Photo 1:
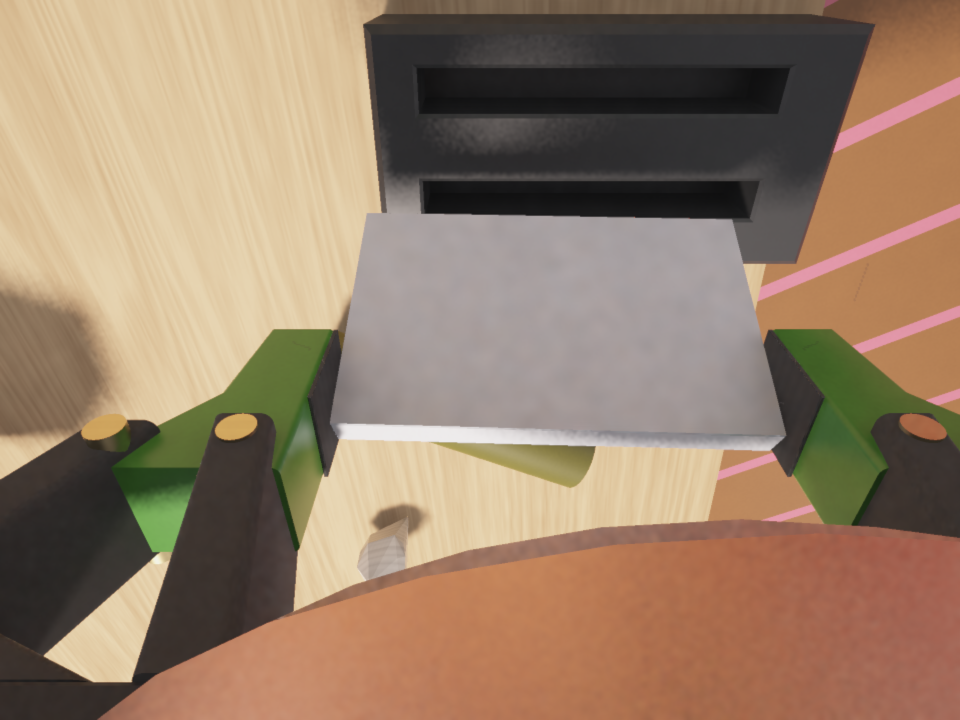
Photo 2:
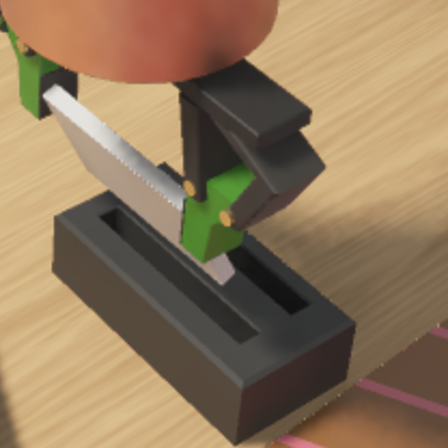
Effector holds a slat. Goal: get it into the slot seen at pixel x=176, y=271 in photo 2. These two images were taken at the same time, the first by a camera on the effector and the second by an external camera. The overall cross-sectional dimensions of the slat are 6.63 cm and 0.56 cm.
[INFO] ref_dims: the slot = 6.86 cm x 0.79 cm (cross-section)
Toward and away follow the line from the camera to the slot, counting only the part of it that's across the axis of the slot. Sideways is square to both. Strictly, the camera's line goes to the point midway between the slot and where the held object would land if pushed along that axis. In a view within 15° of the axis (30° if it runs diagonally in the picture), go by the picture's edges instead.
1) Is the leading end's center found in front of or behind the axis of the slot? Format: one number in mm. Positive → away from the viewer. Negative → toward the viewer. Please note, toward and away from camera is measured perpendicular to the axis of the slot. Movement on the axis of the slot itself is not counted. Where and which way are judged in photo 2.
7.5
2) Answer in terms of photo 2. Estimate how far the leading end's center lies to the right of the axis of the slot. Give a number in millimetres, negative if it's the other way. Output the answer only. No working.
-7.0
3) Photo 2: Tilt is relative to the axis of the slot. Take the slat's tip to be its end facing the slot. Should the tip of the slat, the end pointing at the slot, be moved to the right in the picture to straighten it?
No
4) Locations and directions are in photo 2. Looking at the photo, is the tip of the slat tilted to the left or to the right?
To the right.
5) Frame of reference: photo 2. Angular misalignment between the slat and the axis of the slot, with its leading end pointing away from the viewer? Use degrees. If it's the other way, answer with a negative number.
17
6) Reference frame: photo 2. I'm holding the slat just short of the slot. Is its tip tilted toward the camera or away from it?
Away from the camera.
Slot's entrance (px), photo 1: (589, 201)
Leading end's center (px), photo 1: (546, 226)
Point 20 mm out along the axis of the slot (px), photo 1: (607, 239)
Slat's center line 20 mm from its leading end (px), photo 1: (549, 314)
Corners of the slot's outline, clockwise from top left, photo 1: (422, 182), (761, 182), (751, 219), (424, 219)
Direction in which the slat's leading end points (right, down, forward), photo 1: [0.03, -0.86, 0.51]
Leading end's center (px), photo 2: (158, 219)
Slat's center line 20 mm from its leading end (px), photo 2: (139, 185)
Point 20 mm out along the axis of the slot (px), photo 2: (180, 223)
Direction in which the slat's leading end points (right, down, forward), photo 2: [0.33, 0.59, 0.74]
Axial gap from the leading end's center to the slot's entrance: 14.0 mm
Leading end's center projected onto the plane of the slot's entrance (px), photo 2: (155, 252)
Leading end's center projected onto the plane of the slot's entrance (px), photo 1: (540, 200)
